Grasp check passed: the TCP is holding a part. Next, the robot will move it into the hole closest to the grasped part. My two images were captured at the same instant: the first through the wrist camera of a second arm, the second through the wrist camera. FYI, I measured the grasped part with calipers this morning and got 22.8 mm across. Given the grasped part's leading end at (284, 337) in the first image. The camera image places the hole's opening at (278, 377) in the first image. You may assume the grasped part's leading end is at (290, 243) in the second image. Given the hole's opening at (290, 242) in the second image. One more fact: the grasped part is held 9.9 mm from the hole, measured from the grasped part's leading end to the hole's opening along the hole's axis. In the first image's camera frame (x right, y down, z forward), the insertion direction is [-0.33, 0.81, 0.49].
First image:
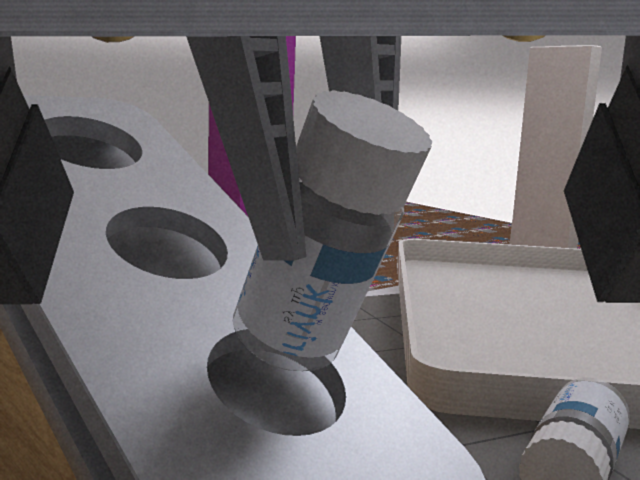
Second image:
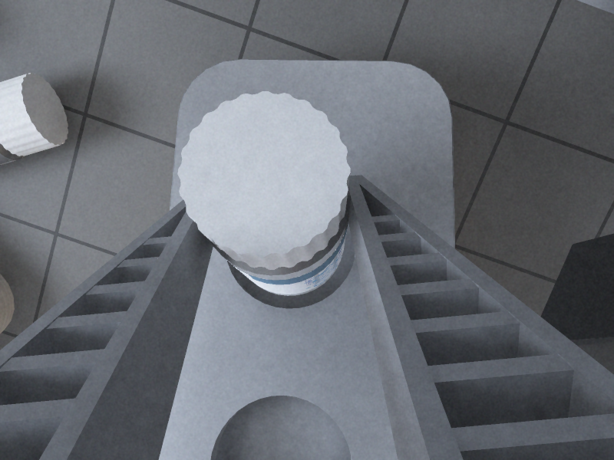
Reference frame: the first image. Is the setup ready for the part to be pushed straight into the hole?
Yes. It's lined up and straight, so slide it straight in.
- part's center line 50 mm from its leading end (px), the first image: (373, 120)
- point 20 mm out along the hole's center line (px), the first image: (308, 306)
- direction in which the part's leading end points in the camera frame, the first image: [-0.33, 0.81, 0.49]
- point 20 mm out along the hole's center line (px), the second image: (283, 223)
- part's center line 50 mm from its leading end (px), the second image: (263, 171)
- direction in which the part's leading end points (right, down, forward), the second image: [0.04, 0.20, 0.98]
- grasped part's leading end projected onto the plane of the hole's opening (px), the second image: (293, 251)
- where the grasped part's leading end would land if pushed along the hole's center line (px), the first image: (269, 372)
